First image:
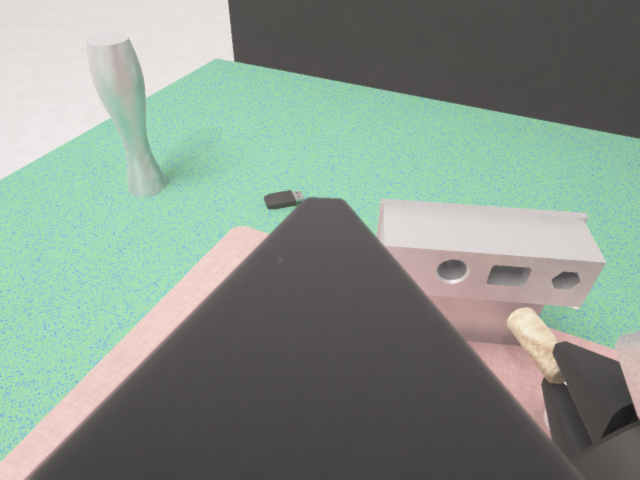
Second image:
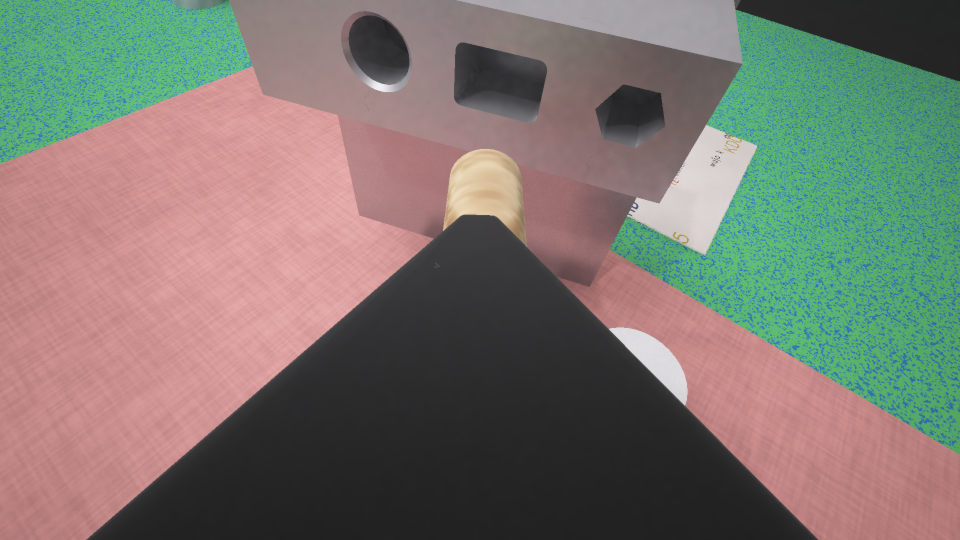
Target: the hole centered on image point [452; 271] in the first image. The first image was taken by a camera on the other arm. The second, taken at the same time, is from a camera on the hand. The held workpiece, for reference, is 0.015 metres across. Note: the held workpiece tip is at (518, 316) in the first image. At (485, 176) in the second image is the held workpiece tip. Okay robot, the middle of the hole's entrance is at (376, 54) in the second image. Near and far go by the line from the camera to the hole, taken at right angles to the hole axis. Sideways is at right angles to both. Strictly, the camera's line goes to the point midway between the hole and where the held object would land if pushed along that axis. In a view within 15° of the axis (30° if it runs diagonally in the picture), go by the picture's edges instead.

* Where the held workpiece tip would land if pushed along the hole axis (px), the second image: (508, 129)
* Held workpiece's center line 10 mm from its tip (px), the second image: (484, 205)
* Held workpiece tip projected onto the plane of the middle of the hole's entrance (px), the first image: (511, 290)
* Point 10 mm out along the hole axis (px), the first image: (454, 285)
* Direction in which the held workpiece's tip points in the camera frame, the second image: [0.03, -0.73, 0.68]
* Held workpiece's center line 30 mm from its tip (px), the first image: (554, 362)
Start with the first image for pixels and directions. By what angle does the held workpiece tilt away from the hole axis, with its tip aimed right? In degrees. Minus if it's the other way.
-18
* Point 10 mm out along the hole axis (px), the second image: (355, 74)
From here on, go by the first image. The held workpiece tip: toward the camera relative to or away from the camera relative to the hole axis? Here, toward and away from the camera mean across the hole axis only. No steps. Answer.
Away
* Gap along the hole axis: 18 mm
